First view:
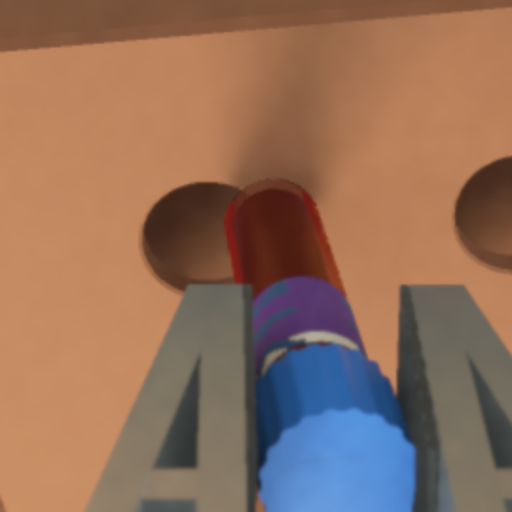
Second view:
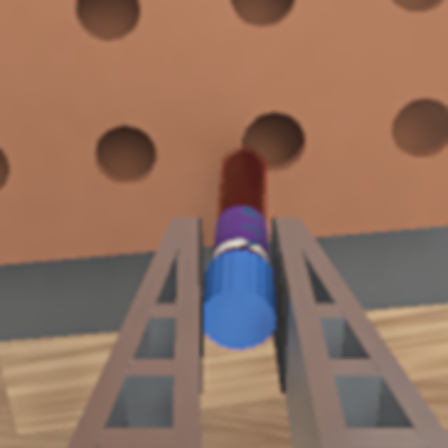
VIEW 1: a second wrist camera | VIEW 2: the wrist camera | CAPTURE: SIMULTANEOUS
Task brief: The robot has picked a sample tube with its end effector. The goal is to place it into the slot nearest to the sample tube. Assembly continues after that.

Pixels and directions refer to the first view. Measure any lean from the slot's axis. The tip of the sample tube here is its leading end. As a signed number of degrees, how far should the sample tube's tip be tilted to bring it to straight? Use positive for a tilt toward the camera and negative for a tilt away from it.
+7°
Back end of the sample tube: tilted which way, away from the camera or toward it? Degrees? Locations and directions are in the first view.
Toward the camera, 7°
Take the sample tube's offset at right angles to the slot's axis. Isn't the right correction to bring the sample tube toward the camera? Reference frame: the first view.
No
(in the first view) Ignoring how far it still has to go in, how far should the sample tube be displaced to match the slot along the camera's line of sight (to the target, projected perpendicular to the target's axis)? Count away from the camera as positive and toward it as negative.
+4 mm
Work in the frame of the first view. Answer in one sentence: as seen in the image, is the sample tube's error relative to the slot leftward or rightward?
Its error is rightward.
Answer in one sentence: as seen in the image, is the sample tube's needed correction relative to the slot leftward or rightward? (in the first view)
Its needed correction is leftward.
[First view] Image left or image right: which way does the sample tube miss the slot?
Image right
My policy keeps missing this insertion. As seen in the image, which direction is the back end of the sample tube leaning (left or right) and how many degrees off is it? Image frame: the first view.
Right, 5 degrees
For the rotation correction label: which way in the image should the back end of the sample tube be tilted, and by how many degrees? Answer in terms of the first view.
Left, 5°
